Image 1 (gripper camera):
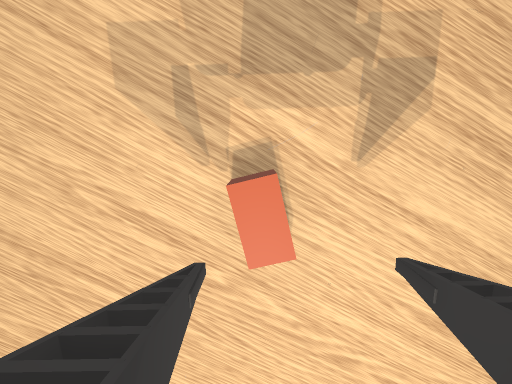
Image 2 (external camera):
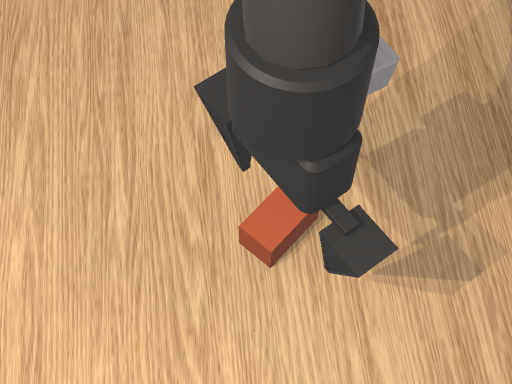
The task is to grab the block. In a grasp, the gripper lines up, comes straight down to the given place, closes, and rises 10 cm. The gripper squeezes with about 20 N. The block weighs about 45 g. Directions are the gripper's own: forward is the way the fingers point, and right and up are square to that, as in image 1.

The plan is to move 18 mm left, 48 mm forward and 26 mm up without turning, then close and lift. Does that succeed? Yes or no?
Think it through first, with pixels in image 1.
Open fingertips: [192, 193] and [326, 190]
Their height above the table: 15 mm
Way in: clear.
The fingers overlap it by 15 mm from their tips.
Width at the pads: 31 mm
Once gripped, the pads press on it about 10° from head-on.
Weight: about 45 g
Center of mass: [261, 216], 17 mm horizontally from the middle of where it's gripped
The pads can hold that.
Answer: Yes

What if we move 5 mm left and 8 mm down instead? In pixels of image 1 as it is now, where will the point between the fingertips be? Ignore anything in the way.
[288, 281]

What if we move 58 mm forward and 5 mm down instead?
[285, 230]
